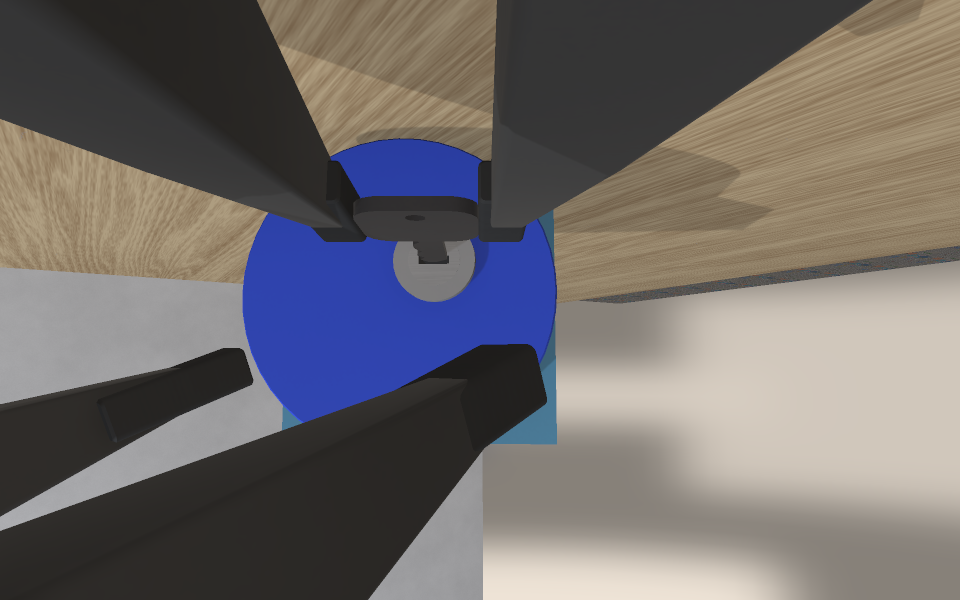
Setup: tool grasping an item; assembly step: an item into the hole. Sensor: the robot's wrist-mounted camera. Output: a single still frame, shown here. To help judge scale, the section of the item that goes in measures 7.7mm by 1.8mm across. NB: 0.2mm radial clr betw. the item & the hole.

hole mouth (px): [433, 259]
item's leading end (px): [432, 258]
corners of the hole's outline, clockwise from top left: [418, 255], [449, 255], [449, 263], [418, 264]
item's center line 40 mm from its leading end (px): [417, 216]
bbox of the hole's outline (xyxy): [418, 255, 449, 264]
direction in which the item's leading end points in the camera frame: [0.00, 0.14, 0.99]
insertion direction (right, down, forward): [0.07, 0.11, 0.99]

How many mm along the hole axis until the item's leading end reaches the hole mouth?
Unclear from nearly end-on: probably 0 to 9 mm. A side view would settle it.
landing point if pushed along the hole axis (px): [433, 259]
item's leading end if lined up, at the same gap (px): [432, 258]

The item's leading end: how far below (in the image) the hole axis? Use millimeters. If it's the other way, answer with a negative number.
0

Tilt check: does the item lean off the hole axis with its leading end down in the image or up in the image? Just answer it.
down

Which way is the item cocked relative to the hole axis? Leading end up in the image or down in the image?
down
